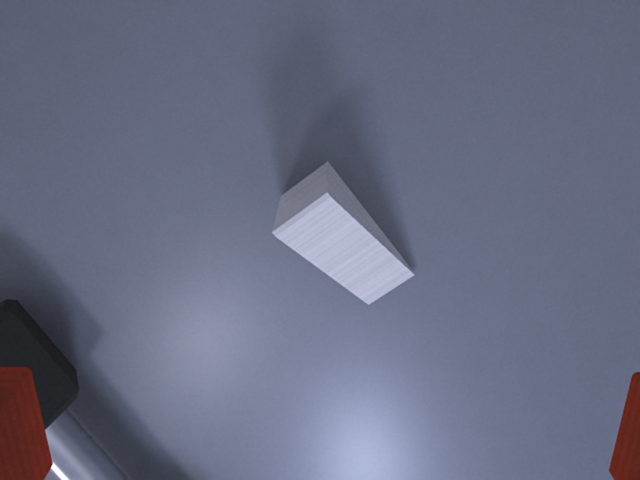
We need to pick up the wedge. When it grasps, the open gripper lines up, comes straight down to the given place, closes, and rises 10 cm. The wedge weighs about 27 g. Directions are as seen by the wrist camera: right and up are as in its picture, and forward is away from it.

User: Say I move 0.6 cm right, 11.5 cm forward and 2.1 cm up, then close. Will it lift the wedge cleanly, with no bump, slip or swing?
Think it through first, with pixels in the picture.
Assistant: Open fingertips: [201, 271] and [479, 273]
Their height above the table: 1.8 cm
Way in: clear.
The fingers overlap it by 1.0 cm from their tips.
They meet a corner or a slope.
That's too steep for friction to hold.
Answer: No

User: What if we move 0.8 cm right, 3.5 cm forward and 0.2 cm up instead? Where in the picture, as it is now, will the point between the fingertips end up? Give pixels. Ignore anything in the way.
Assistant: [360, 369]

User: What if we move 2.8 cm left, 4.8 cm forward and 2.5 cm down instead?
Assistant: [223, 456]
